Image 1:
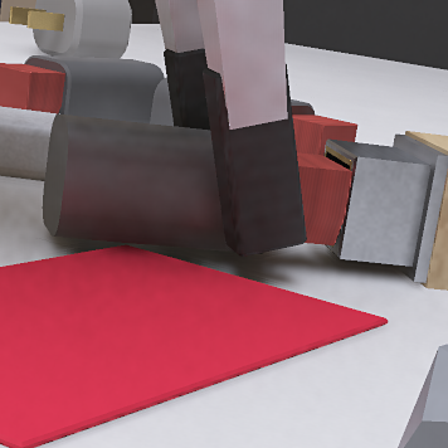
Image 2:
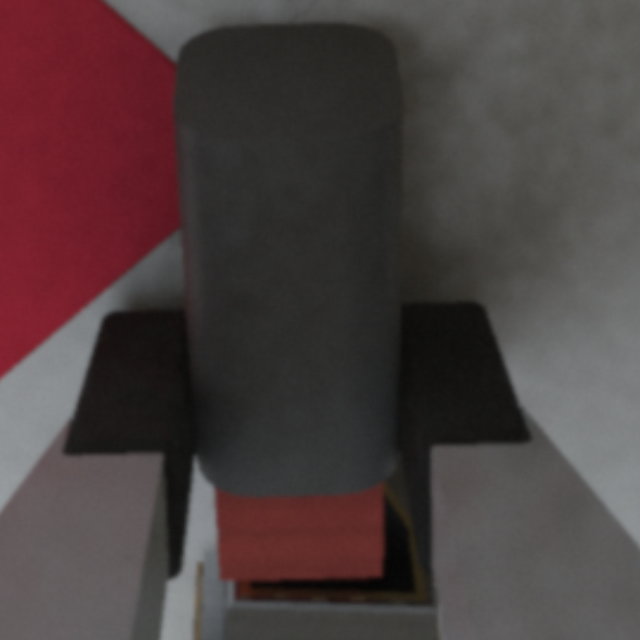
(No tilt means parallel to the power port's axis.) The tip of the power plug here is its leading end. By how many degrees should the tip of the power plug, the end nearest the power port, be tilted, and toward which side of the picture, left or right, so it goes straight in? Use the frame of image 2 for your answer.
5° to the left
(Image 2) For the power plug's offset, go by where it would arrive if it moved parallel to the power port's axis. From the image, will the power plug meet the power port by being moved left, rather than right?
No
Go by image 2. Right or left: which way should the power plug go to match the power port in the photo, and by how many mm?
Right, 3 mm
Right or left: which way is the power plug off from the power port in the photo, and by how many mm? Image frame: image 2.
Left, 3 mm
